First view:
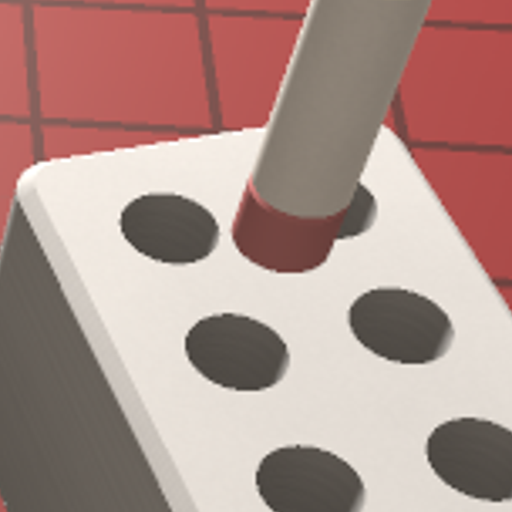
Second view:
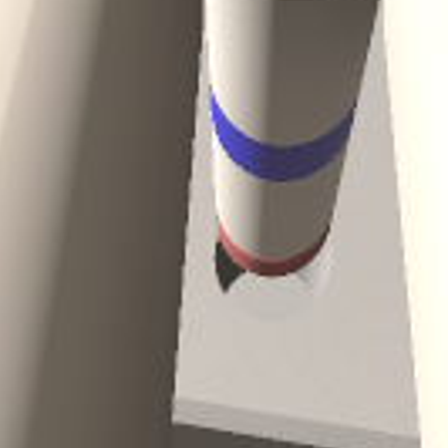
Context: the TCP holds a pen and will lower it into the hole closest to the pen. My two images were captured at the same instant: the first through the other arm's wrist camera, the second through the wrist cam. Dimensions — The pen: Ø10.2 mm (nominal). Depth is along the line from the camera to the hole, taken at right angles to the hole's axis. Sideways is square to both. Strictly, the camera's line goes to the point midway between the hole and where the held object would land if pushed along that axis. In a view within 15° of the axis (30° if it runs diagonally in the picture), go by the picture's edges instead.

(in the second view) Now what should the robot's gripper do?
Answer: It's lined up and straight, so slide it straight in.

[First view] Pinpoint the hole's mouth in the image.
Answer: (237, 351)

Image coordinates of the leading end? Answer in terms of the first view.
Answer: (278, 243)

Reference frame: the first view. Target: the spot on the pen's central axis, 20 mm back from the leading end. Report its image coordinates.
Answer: (327, 114)

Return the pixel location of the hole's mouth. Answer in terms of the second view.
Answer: (273, 254)

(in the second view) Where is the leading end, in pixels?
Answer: (274, 214)

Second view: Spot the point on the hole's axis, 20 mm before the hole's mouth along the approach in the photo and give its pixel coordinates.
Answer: (276, 213)

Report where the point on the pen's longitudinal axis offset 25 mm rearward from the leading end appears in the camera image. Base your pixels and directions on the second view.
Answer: (279, 152)

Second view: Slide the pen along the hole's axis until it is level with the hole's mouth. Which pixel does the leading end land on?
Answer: (271, 251)

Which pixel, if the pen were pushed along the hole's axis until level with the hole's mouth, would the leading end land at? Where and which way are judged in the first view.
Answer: (238, 349)
